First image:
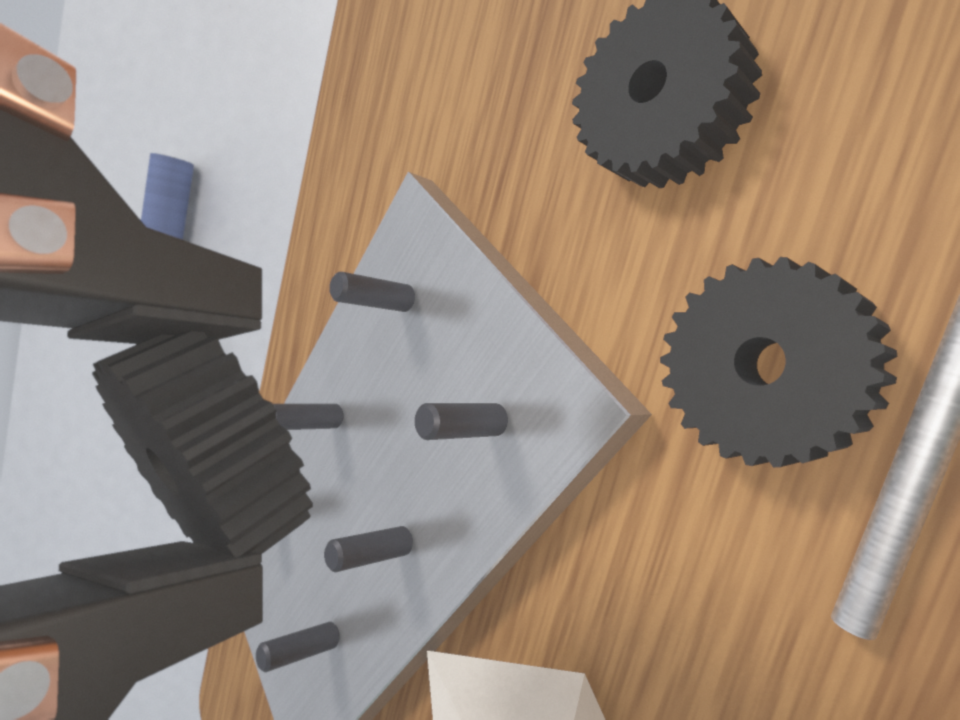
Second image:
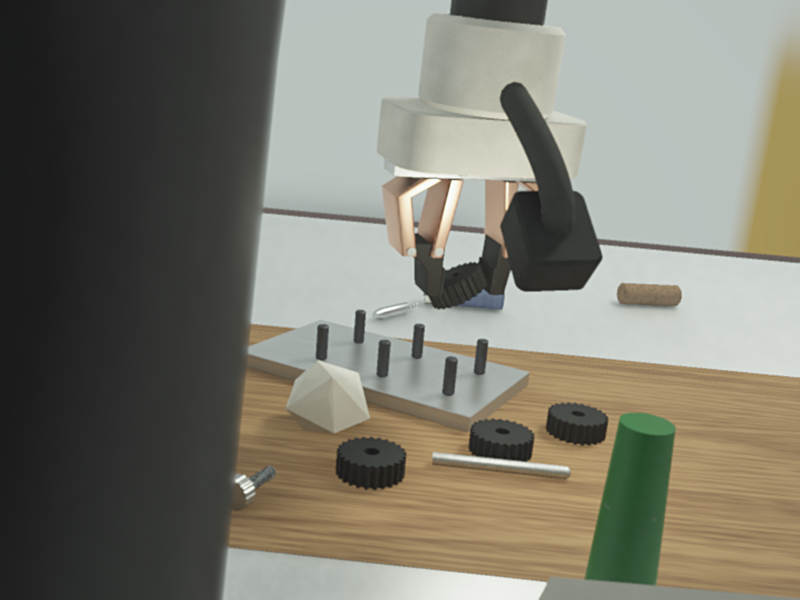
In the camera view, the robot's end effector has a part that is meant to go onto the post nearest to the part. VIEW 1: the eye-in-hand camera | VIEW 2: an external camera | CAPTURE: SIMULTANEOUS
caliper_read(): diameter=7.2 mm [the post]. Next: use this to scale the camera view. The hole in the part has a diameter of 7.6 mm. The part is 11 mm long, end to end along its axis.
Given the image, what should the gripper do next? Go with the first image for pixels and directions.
Swing the part's tail end 29° toward the top of the picture and 7° toward the viewer, pivoting on its leading end. Shift the part 3.0 mm away from the viewer. Then slide it straight on.
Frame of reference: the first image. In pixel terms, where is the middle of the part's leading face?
[240, 428]
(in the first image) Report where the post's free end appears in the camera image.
[423, 421]
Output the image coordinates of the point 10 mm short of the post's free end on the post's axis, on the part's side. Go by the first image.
[382, 422]
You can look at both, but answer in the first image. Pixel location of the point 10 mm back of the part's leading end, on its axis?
[172, 467]
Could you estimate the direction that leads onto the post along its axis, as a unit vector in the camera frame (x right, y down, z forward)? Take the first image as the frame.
[0.68, 0.06, 0.73]
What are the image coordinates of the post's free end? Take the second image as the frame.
[451, 357]
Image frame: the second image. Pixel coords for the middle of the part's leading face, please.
[460, 294]
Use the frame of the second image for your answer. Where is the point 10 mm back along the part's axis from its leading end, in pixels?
[452, 278]
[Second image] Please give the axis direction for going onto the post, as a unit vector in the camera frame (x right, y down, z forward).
[-0.08, 0.96, 0.26]
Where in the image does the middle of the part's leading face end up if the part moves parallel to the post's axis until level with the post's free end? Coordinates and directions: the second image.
[453, 359]
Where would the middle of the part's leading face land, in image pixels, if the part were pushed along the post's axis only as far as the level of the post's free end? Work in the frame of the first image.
[434, 422]
